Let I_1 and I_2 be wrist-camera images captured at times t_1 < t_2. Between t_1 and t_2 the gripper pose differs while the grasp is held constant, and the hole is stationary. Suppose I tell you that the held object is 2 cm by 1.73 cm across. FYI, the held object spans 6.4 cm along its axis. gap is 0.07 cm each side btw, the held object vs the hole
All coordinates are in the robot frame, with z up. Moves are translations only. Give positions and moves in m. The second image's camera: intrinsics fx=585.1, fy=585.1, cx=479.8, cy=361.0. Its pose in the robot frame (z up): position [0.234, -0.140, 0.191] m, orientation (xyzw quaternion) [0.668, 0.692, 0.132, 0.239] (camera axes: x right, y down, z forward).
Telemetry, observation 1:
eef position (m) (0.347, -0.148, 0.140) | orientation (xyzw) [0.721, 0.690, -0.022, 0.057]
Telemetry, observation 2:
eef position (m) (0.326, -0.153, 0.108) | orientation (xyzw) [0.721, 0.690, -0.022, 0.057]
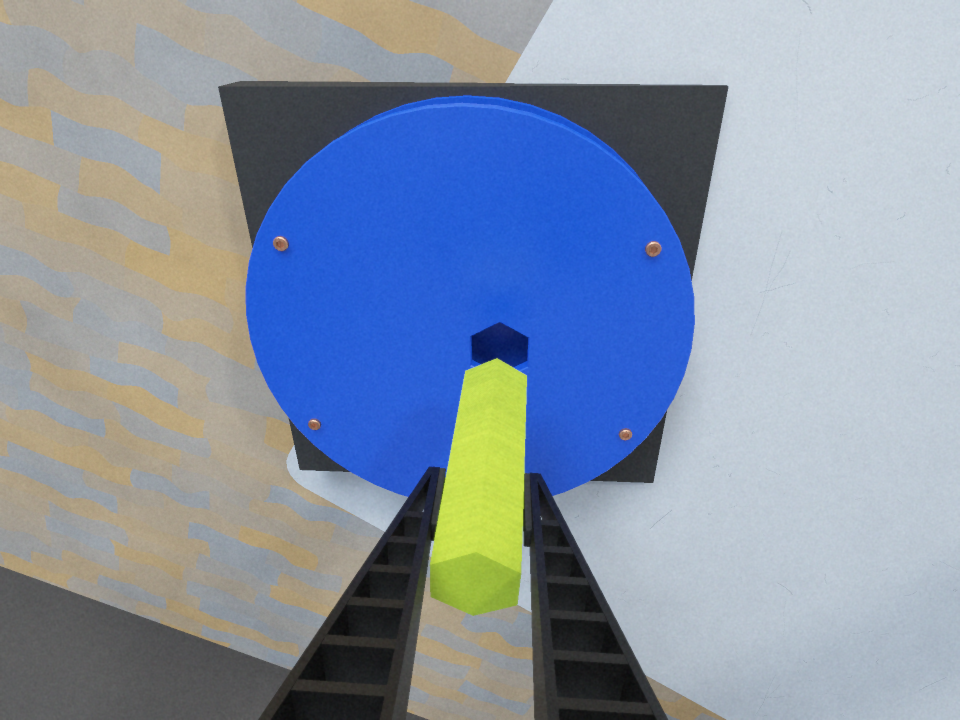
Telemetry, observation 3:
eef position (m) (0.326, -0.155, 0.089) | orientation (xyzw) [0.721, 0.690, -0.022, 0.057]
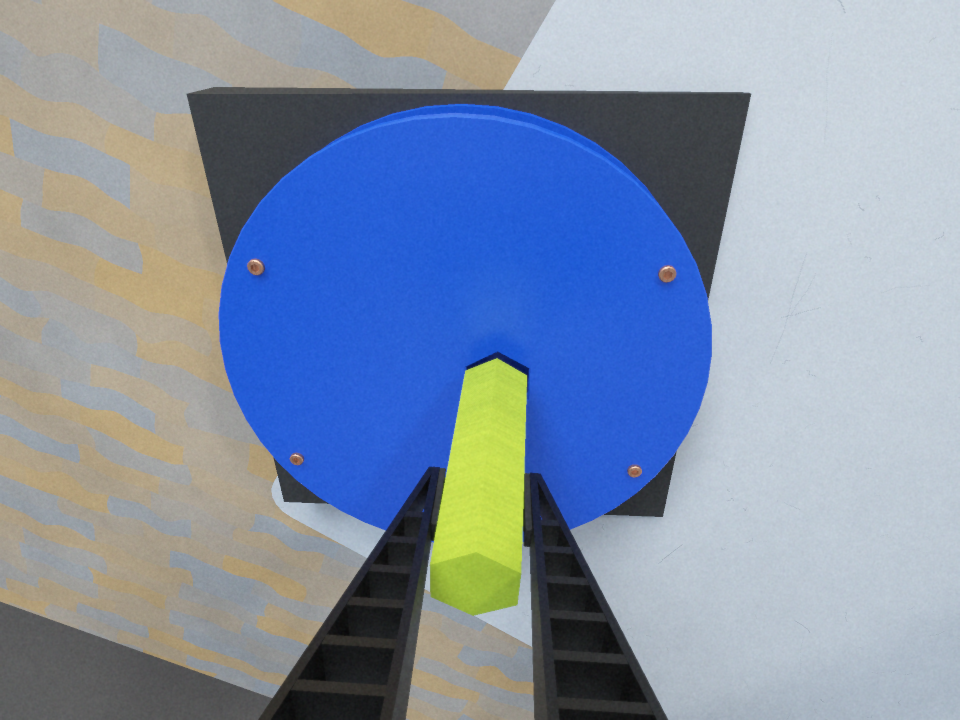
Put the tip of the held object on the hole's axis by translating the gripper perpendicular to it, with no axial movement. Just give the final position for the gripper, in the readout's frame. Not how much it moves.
(0.330, -0.155, 0.089)
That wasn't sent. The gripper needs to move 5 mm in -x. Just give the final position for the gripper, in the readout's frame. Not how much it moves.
(0.321, -0.155, 0.089)
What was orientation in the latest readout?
[0.721, 0.690, -0.022, 0.057]
